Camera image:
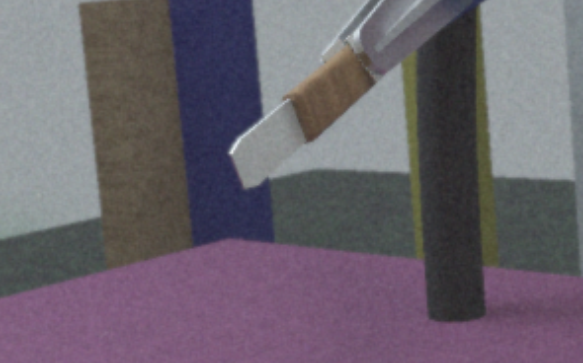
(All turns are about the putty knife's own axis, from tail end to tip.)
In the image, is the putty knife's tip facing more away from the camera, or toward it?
toward

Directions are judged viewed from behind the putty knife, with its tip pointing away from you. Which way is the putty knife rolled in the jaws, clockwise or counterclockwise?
counterclockwise
